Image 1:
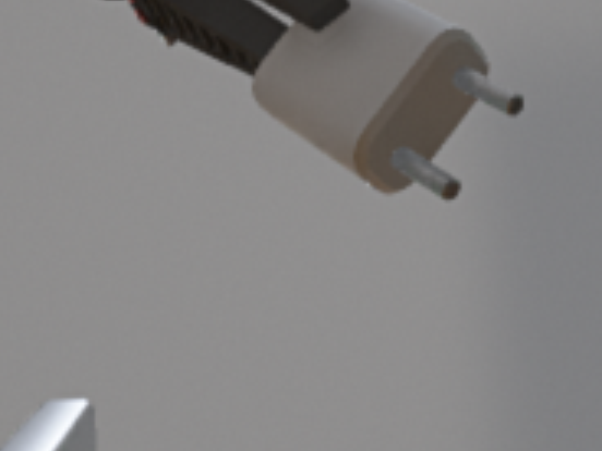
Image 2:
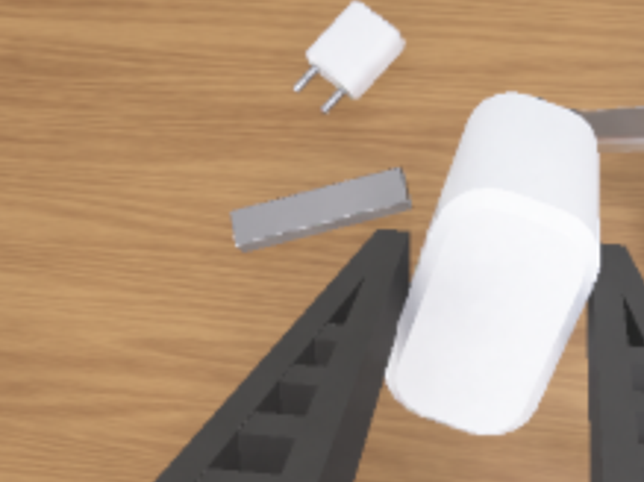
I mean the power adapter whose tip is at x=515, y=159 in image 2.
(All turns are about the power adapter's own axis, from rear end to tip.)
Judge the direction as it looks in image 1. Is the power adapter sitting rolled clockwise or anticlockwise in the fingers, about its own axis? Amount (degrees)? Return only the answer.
anticlockwise, 17°
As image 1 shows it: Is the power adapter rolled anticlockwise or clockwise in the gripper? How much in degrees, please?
anticlockwise, 17°
